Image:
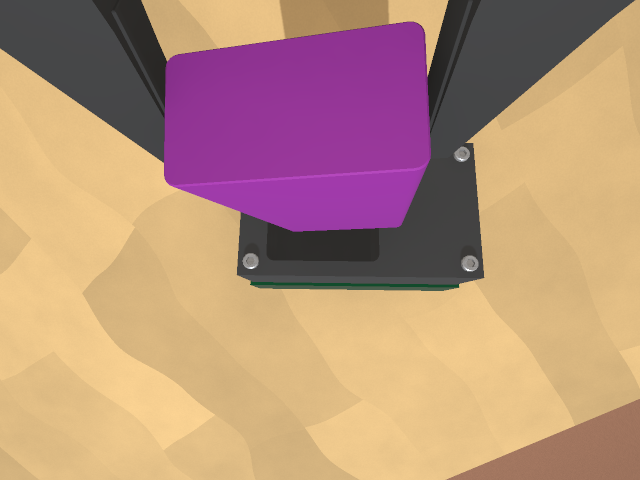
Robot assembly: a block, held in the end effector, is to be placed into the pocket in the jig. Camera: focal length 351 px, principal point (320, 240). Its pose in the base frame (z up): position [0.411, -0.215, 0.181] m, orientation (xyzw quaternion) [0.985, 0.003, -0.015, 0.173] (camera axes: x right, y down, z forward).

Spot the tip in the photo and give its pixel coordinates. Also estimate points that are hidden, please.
(343, 199)

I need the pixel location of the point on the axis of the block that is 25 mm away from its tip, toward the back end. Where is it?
(334, 184)

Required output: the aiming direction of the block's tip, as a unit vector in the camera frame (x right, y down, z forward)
[0.18, 0.07, 0.98]

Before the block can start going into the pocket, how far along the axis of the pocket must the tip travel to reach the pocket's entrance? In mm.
Unclear when looking along the axis: about 3 to 18 mm. A look from the side would help.

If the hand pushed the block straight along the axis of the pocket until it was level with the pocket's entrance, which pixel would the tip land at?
(342, 205)

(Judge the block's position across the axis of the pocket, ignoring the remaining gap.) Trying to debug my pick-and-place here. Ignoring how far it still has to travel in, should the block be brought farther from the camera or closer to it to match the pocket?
Closer

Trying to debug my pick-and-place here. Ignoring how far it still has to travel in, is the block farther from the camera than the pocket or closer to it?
Farther

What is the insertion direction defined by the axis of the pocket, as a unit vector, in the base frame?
[0.00, -0.53, -0.85]

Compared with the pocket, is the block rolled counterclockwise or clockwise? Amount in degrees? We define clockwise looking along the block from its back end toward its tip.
1.4° counterclockwise

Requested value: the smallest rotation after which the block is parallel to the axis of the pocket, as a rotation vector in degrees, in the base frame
[-8, 7, -5]

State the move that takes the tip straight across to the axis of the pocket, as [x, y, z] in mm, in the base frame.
[-7.9, -9.0, 5.6]

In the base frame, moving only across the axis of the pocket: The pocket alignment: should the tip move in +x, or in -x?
-x

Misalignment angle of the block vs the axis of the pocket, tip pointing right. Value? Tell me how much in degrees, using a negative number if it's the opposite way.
8.5

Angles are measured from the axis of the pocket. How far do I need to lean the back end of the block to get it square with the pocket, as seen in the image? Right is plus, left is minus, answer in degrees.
8.5°

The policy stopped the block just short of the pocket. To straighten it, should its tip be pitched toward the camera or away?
Its tip should be pitched toward the camera.

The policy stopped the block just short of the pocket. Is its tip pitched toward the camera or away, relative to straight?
Its tip is pitched away from the camera.
